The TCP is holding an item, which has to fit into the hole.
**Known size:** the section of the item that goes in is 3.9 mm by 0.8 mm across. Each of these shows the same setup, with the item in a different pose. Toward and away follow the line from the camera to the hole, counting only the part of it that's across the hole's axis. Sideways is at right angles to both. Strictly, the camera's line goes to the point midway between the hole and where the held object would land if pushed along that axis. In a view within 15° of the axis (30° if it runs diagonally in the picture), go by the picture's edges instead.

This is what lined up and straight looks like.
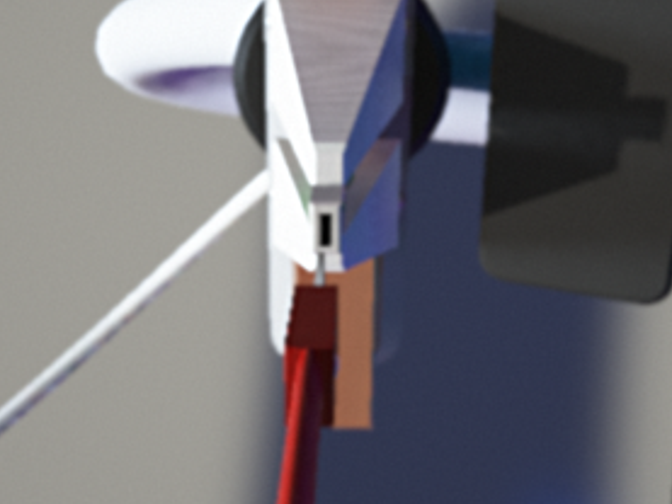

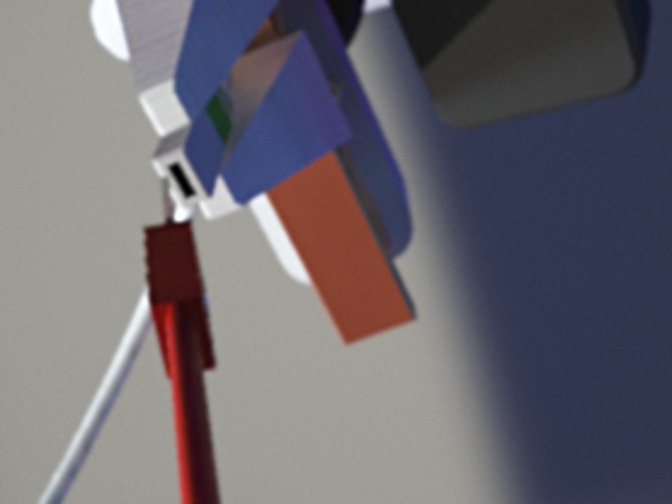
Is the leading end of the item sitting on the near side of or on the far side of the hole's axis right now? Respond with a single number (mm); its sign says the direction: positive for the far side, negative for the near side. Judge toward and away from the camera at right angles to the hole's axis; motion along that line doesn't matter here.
-1.1
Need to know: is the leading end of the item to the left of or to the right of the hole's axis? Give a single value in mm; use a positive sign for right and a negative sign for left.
-1.1
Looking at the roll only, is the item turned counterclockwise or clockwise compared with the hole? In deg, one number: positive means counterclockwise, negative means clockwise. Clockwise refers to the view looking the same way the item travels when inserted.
-18.1
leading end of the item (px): (167, 191)
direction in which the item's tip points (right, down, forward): [-0.21, -0.49, 0.85]
